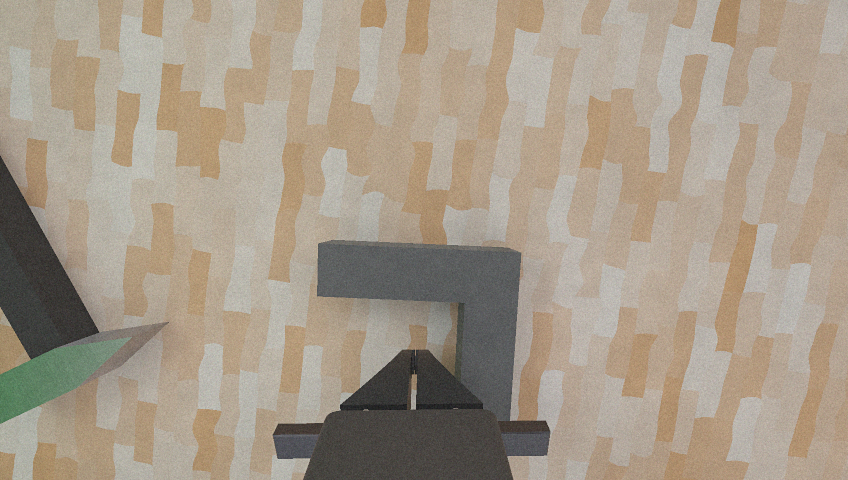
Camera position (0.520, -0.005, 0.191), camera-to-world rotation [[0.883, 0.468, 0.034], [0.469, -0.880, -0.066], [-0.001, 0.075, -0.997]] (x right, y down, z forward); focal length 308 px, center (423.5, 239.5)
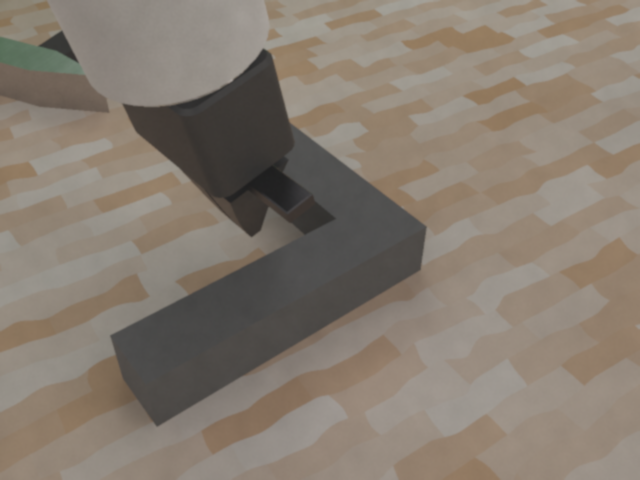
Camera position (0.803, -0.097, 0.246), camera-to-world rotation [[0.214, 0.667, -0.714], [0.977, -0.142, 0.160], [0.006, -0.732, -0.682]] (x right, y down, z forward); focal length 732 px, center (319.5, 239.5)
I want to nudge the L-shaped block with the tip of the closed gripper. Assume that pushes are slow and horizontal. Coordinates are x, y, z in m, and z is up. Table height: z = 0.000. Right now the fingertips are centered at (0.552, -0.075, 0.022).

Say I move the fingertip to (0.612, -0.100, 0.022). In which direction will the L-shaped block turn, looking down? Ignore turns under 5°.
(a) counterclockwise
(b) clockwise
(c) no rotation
a
